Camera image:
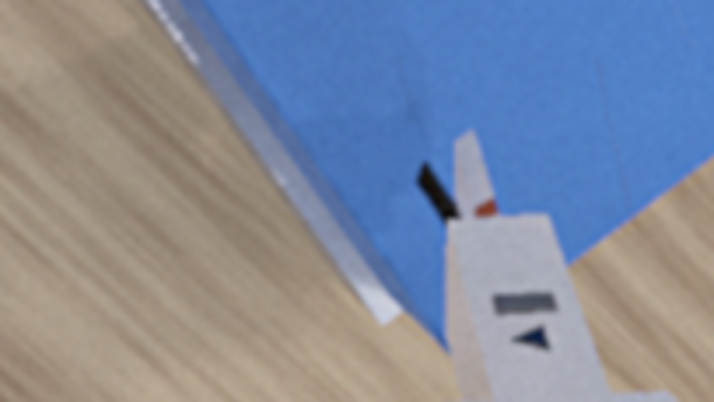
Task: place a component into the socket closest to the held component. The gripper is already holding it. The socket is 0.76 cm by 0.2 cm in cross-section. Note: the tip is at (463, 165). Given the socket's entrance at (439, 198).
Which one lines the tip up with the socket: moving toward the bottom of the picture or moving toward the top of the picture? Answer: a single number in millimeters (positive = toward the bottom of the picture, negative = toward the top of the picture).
4.7
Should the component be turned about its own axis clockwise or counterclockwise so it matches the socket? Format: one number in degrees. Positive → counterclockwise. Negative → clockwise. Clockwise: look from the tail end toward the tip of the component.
29
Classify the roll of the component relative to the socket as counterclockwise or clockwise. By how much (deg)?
29° clockwise
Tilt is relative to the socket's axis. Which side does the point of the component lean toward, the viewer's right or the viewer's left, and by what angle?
The viewer's right, 11°
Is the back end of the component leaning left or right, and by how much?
Left, 11°
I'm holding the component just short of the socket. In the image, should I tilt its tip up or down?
Down
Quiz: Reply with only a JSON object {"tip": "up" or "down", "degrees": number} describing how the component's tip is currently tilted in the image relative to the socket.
{"tip": "up", "degrees": 18}
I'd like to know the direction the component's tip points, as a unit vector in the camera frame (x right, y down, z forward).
[0.02, -0.51, 0.86]
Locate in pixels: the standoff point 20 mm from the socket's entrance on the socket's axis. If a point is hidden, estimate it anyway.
(532, 266)
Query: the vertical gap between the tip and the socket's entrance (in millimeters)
6.4
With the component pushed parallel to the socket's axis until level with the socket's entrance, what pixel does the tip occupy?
(436, 148)
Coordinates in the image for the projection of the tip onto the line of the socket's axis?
(466, 218)
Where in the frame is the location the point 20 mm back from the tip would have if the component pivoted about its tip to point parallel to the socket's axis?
(565, 232)
